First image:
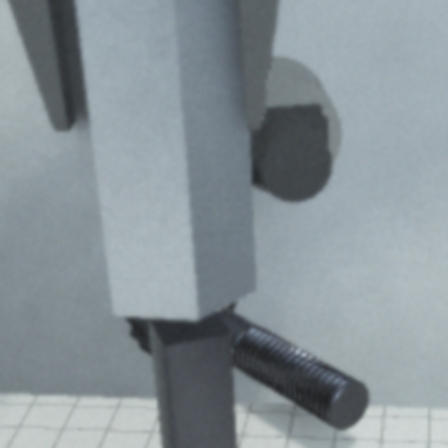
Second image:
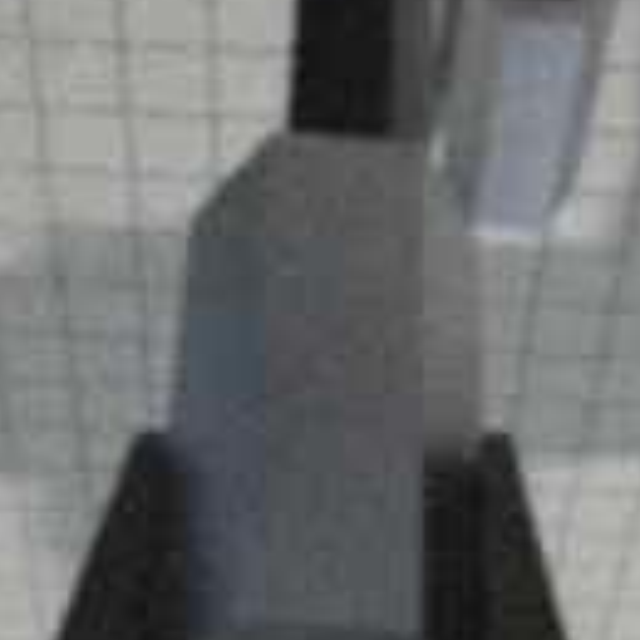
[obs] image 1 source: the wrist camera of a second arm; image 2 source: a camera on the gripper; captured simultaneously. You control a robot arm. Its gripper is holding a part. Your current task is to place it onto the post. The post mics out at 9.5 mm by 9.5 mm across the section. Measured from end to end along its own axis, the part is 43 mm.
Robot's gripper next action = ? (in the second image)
Move the part 1.6 mm to the right and 0.7 mm away from the viewer. Then guide it straight on.
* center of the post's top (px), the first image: (189, 325)
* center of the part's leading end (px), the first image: (175, 288)
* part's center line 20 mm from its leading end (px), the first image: (162, 142)
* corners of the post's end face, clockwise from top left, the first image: (147, 317), (212, 305), (232, 333), (164, 346)
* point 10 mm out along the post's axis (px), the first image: (183, 257)
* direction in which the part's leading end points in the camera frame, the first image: [0.04, 0.84, 0.54]
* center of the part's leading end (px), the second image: (336, 226)
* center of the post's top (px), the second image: (358, 186)
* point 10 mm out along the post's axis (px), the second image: (355, 279)
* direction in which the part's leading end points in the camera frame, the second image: [0.03, -0.77, 0.63]
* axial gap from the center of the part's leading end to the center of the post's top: 5.2 mm
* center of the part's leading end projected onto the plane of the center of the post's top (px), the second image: (338, 179)
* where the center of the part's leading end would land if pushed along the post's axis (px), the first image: (178, 322)

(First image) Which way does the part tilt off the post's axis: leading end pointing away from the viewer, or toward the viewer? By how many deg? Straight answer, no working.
toward, 1°

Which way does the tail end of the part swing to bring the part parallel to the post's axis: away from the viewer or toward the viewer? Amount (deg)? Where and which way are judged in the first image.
toward, 1°
